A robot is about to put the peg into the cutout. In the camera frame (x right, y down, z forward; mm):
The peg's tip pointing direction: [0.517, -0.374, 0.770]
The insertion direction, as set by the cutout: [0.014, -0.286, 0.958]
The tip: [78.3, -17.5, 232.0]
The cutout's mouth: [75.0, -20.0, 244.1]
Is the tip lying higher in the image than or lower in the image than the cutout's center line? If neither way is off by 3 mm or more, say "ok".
ok

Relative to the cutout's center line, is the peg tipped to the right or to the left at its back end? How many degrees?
30.4 deg left

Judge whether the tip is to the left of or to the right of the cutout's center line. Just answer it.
right

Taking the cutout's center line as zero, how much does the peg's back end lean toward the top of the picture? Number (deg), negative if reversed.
-8.0
